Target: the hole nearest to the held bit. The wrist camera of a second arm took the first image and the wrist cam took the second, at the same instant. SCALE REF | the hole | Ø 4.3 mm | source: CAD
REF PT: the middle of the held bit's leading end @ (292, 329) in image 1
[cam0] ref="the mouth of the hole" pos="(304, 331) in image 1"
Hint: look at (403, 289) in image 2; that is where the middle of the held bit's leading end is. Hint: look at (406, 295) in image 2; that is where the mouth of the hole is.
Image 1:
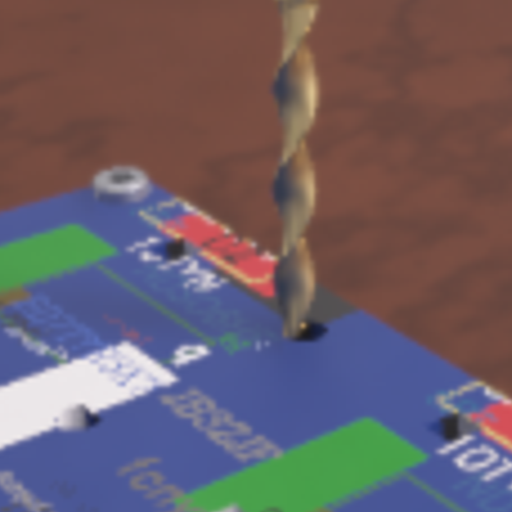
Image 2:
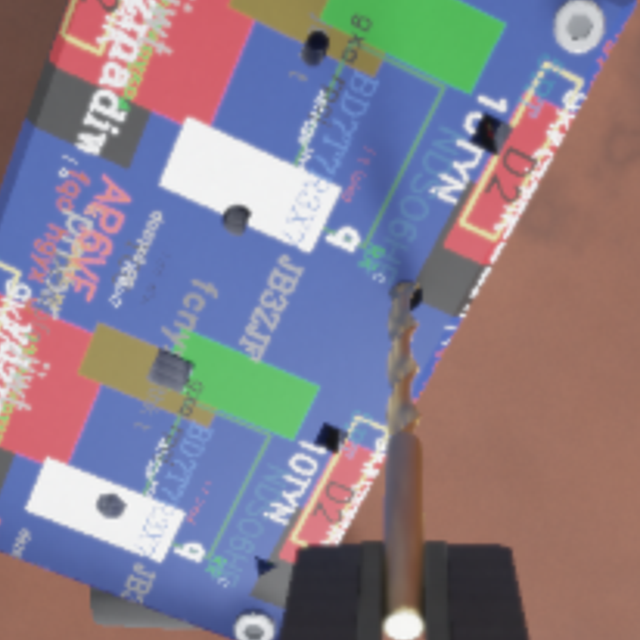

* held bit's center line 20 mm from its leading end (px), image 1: (294, 145)
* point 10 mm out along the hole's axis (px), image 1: (294, 240)
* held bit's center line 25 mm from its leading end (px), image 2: (403, 397)
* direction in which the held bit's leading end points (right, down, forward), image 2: [0.00, -0.58, 0.82]
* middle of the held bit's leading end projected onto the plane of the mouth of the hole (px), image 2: (403, 288)
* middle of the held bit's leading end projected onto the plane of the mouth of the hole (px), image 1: (292, 331)
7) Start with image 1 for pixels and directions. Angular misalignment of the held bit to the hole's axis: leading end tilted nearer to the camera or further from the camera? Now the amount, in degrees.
4° further
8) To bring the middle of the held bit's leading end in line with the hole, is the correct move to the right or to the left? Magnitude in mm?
1.1 mm right
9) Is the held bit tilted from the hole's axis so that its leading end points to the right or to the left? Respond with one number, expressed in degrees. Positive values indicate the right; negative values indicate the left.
-6
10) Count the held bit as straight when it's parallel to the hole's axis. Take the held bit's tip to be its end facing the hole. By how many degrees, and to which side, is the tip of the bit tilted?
6° to the left
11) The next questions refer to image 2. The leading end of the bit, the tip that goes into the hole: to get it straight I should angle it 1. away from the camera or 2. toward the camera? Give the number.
1
